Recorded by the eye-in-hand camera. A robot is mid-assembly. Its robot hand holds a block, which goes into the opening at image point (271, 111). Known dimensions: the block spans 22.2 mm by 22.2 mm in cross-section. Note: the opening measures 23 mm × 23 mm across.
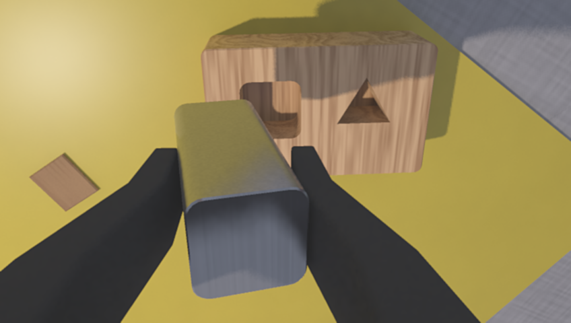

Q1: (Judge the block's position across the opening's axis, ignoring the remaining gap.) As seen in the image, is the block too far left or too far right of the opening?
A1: Too far left
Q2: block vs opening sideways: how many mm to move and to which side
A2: 16.9 mm, right
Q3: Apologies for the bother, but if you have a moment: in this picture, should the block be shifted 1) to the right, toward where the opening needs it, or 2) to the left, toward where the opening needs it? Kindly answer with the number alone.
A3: 1
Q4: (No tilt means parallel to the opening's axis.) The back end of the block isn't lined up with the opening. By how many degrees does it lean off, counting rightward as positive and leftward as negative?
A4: +12°
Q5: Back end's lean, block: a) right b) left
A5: a
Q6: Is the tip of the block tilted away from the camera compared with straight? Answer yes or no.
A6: yes
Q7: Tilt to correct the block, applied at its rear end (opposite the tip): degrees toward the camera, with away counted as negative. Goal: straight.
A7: -2°
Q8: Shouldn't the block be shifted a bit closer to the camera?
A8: No
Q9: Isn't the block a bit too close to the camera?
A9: Yes
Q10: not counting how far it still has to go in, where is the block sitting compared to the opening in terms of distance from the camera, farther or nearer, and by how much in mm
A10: nearer, 5.1 mm
